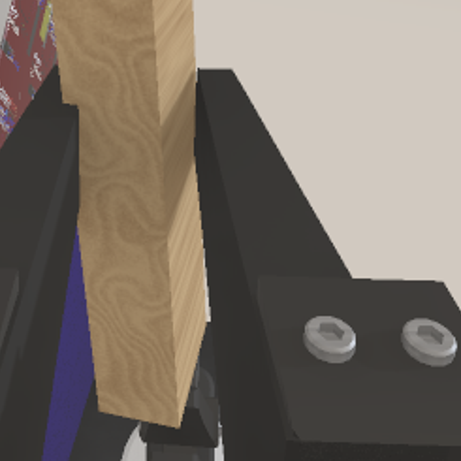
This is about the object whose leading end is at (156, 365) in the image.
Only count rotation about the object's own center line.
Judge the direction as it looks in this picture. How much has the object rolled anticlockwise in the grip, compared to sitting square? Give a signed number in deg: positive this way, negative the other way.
-15
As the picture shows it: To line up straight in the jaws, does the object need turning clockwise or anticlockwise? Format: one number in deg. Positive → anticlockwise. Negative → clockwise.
15
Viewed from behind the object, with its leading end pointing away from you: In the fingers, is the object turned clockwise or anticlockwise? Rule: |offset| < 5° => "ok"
clockwise
